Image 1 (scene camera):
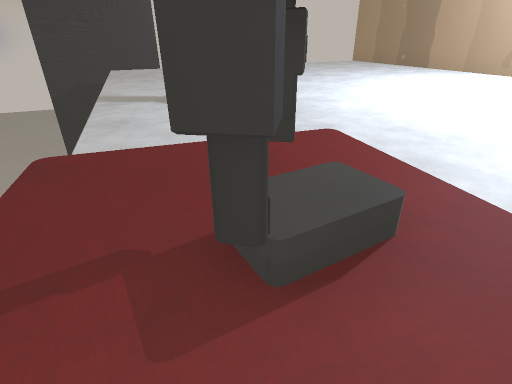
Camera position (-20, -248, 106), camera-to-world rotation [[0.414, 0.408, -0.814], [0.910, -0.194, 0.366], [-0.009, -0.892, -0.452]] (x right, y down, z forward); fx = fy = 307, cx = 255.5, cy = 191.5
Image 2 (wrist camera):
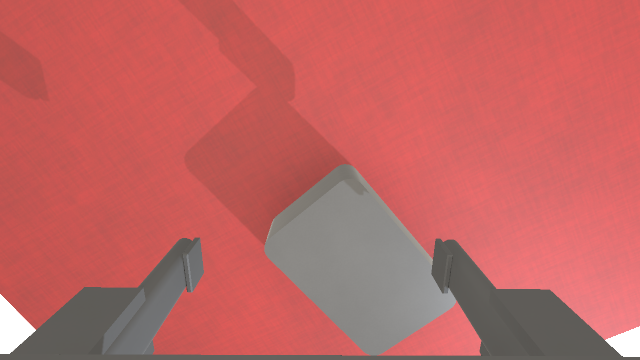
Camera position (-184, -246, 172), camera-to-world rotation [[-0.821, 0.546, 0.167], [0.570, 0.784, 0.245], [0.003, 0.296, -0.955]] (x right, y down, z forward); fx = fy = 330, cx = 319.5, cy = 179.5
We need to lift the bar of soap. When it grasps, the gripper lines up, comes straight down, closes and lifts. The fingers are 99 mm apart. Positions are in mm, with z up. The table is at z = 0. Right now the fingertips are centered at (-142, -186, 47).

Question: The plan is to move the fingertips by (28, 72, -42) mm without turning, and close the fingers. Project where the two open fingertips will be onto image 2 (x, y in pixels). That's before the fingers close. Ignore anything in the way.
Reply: (268, 327) and (427, 327)

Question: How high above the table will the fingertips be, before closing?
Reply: 4 mm

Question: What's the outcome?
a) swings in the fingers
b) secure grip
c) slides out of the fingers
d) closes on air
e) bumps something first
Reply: c

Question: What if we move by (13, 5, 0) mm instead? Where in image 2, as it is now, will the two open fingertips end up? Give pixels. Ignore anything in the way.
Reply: (187, 279) and (412, 280)

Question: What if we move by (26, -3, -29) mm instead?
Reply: (180, 247) and (368, 248)

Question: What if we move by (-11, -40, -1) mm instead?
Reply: (156, 165) and (407, 167)

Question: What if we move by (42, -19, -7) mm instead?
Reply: (111, 263) and (327, 264)
